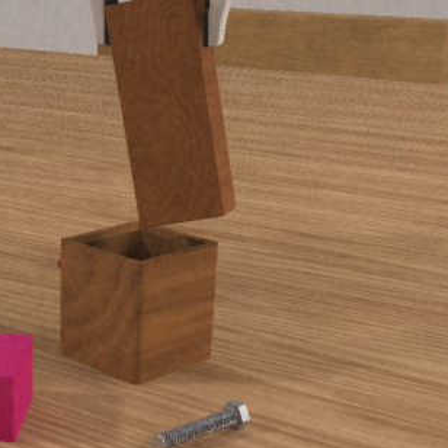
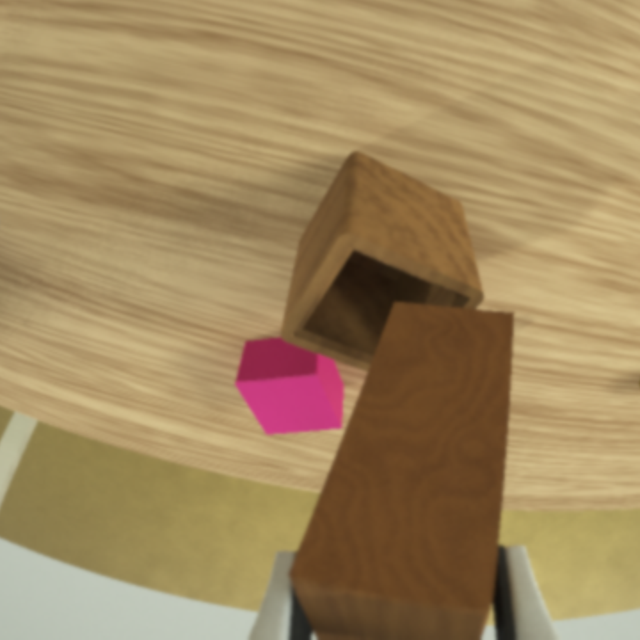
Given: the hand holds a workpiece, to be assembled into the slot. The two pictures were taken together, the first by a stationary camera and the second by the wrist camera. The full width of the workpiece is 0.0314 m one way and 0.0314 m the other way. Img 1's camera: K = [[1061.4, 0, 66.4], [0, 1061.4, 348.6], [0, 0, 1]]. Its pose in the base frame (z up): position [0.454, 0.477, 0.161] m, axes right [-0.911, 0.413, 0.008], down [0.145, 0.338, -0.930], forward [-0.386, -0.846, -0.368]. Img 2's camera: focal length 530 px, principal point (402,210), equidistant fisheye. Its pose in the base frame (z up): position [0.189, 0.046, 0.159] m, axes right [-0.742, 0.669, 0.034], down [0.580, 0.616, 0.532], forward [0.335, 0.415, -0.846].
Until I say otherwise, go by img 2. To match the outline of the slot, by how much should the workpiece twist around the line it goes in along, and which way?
Clockwise, 32°.
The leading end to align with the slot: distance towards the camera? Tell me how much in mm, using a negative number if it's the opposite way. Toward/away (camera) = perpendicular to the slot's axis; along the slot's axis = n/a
4
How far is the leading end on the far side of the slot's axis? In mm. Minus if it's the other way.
4
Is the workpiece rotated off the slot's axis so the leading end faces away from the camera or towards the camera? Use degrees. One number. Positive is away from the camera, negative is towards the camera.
8
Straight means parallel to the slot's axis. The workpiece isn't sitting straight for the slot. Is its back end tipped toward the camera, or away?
Toward
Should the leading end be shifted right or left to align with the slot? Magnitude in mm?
left, 20 mm
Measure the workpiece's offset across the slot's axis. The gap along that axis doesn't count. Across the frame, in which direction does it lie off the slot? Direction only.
right
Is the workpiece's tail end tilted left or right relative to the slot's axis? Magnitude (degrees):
left, 13 degrees
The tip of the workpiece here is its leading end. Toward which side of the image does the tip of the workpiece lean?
Right
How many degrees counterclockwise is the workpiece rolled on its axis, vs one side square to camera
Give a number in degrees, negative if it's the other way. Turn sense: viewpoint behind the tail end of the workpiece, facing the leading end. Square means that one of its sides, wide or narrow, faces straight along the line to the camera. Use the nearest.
6
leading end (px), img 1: (189,218)
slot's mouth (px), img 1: (139,241)
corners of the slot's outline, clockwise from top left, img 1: (77,239), (138,225), (201,242), (139,259)
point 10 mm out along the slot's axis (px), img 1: (140,216)
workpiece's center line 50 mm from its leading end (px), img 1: (169,84)
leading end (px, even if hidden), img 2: (452,352)
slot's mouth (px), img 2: (379,318)
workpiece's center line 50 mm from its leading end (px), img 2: (420,500)
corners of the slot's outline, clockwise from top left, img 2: (353,253), (461,300), (400,370), (301,333)
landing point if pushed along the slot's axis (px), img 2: (447,322)
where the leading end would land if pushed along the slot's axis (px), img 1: (188,247)
